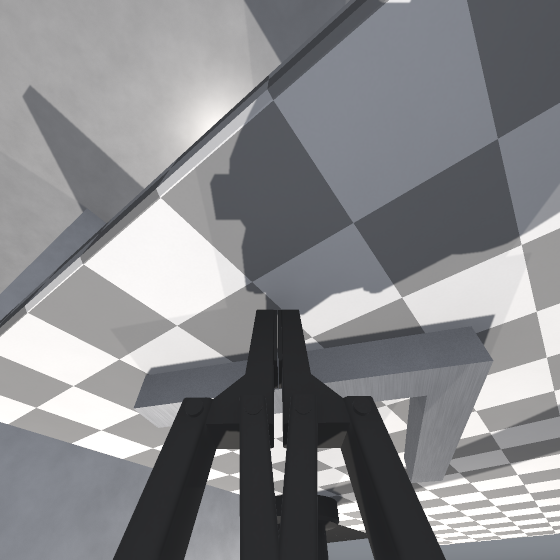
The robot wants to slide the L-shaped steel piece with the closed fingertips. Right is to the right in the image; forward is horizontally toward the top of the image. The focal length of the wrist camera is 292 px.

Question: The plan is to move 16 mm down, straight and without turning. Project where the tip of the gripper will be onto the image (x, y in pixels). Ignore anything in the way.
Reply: (277, 295)

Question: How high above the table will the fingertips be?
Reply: -7 mm

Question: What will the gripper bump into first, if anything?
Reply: The table
